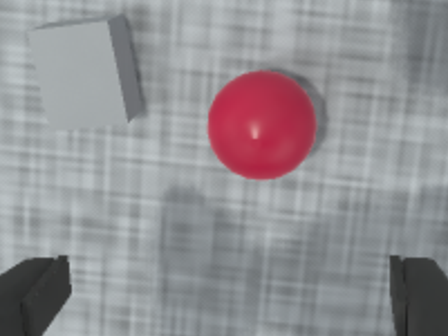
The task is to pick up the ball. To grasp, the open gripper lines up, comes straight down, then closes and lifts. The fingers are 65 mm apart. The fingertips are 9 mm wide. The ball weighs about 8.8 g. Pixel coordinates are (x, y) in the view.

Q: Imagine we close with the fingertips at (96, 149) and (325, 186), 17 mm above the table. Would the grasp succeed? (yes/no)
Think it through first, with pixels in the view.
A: Way in: clear.
The fingers overlap it by 10 mm from their tips.
They only catch its edge, so the first finger pushes it aside.
Answer: no
